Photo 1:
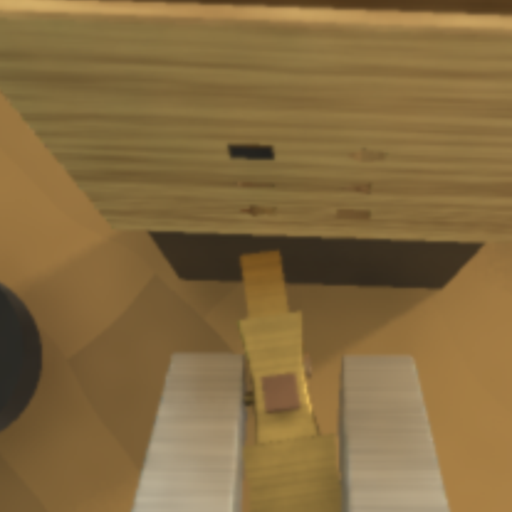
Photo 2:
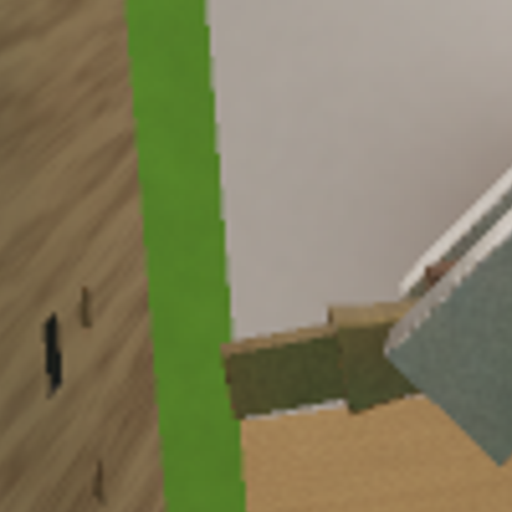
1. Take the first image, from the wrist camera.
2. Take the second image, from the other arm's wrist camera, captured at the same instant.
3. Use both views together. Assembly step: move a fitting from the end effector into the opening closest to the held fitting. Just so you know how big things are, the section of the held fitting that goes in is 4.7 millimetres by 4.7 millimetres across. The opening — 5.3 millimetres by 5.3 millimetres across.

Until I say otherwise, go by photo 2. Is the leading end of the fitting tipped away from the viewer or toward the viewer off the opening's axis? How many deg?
9° toward

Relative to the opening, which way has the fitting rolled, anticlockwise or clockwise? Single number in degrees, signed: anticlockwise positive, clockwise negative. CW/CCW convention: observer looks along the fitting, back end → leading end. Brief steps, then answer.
Across its leading end, its midline runs from (221, 349) to (232, 414)
Matched to the opening, that would run from (221, 349) to (232, 414)
So it's rolled about 0°
Answer: 0

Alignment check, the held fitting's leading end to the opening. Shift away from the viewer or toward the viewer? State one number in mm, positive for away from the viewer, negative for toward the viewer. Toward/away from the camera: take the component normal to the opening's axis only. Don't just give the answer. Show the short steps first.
Photo 2: leading end at (226, 381), opening at (53, 353)
Photo 1: leading end at (260, 258), opening at (251, 152)
Let g be the gap along the axis, d the offset away from photo 2's camera, and s the offset downward in photo 2
s ≈ 2.7 mm
In photo 2 it looks 12.1 mm out along the axis: 0.98 g + 0.19 d = 12.1
In photo 1 it looks 1.5 mm across the axis (right is positive): 0.99 d - 0.15 s = 1.5
Solving: g = 12.0 mm, d = 1.9 mm
Answer: -1.9

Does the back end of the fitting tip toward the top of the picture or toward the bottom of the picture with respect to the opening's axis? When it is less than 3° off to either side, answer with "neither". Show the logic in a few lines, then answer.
Leading end at (226, 381)
10 mm back along its center line: (365, 355)
If it were straight, that would be at (367, 373)
The difference has a component of 18.6 px toward the top of the picture
At about 14.22 px/mm, that's 18.6 / 14.22 = 1.3 mm
Its back end leans asin(1.3 / 10) = 7° that way, so its leading end points toward the bottom of the picture
Answer: up

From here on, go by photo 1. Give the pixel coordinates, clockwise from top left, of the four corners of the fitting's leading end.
(239, 255), (279, 249), (279, 262), (242, 267)

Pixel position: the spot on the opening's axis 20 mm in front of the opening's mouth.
(245, 320)

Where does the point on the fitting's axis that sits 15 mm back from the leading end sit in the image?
(278, 379)

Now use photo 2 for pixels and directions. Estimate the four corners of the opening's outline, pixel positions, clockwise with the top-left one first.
(56, 309), (62, 382), (49, 399), (43, 324)

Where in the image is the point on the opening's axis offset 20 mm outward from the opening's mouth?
(334, 337)

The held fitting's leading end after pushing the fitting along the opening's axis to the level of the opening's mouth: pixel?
(60, 391)

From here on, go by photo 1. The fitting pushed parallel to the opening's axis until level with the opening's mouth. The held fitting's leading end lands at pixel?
(263, 160)

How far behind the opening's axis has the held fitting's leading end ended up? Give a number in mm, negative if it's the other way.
+2.9
